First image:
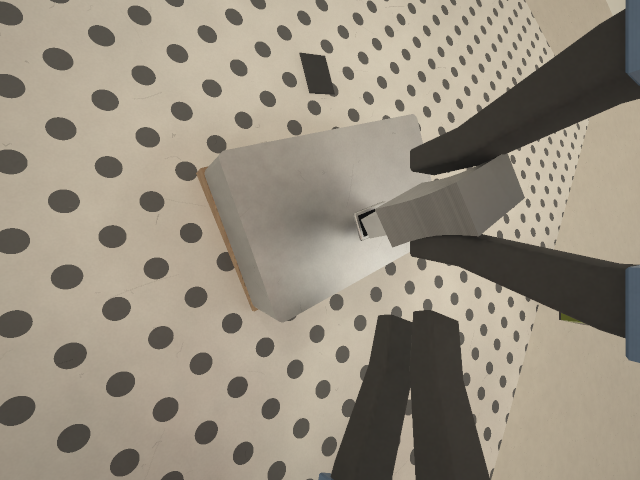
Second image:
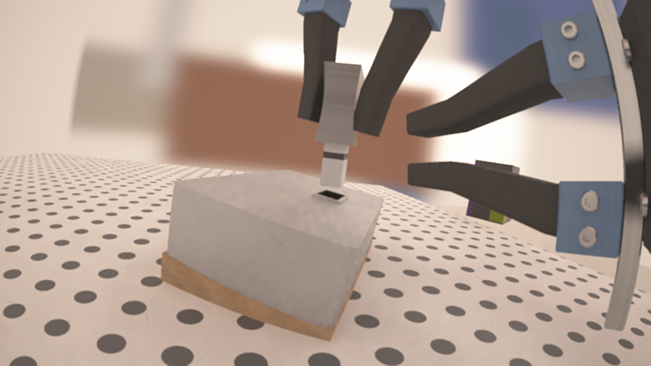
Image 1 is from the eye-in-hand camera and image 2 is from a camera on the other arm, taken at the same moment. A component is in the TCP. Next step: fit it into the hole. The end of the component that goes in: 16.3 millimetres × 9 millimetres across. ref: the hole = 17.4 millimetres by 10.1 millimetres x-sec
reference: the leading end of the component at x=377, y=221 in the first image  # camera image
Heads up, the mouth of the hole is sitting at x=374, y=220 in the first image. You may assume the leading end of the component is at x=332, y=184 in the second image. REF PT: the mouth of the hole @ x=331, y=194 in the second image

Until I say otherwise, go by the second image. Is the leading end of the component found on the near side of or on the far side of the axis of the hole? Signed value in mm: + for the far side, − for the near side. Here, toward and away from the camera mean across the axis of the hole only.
-3
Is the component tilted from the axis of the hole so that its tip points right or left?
Right
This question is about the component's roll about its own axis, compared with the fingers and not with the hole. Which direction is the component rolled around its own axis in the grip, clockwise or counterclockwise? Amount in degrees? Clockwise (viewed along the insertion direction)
Counterclockwise, 26°
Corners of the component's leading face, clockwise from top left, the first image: x=361, y=219, x=385, y=206, x=392, y=223, x=369, y=237
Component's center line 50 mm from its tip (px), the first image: x=485, y=192
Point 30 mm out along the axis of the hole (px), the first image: x=428, y=215
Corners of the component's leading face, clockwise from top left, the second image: x=320, y=185, x=326, y=181, x=343, y=184, x=339, y=188
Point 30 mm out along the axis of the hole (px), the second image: x=348, y=132
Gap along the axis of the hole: 5 mm
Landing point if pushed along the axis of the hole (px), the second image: x=329, y=195
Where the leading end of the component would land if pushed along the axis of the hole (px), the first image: x=369, y=222
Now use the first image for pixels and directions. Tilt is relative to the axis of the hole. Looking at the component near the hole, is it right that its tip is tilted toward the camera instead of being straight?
No
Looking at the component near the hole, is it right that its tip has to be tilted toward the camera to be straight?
Yes
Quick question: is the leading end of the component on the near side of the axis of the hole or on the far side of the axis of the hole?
Near side
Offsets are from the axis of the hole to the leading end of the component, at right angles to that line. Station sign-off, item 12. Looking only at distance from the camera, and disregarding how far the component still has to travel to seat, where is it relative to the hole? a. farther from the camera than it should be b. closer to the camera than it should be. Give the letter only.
b
